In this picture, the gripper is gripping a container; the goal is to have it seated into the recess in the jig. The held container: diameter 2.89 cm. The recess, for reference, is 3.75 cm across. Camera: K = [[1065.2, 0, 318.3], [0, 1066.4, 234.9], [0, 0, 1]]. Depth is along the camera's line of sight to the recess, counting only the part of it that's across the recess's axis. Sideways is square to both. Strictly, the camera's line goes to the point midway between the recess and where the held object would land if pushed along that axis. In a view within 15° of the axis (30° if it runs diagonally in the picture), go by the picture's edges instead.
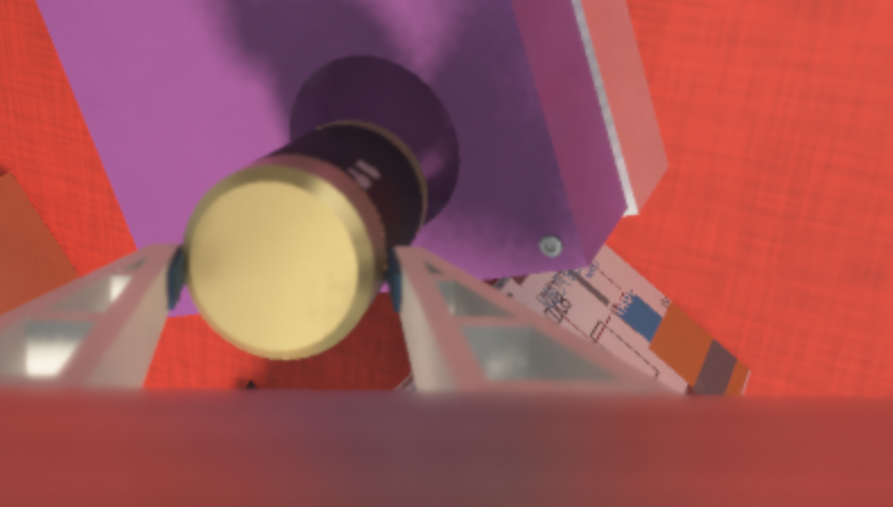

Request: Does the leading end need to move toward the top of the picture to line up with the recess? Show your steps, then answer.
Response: Leading end at (354,193), recess at (371,147)
Gap along the axis ≈ 10.4 mm
Pushed straight in, it lands at (378,175)
Its miss has a component of 25.7 px toward the bottom of the picture
Scale that way ≈ 5.03 px/mm
Offset = 25.7 / 5.03 = 5.1 mm
So: Yes
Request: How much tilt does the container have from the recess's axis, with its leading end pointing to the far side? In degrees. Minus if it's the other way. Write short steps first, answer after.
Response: If it were straight, the container would be seen about 36° from end-on
It's seen about 16° from end-on
Its rear end leans 36 - 16 = 20° to the near side, so its leading end points to the far side
So: 20
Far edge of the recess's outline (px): (312,194)
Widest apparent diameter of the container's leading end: 129 px
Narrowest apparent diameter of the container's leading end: 123 px
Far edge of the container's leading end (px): (306,231)
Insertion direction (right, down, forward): [0.48, -0.40, 0.78]
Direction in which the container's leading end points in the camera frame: [0.24, -0.22, 0.94]
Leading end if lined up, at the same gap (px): (347,165)
